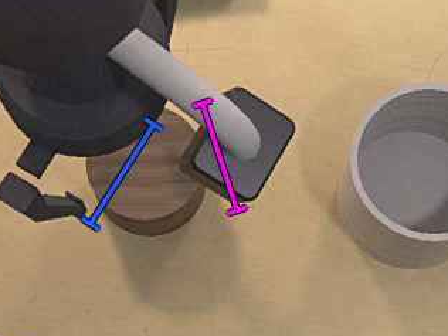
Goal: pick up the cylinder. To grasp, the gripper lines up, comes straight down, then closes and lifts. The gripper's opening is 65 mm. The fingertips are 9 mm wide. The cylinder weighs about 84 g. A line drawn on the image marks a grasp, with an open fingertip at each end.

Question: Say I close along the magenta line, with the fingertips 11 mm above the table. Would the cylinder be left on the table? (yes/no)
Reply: yes
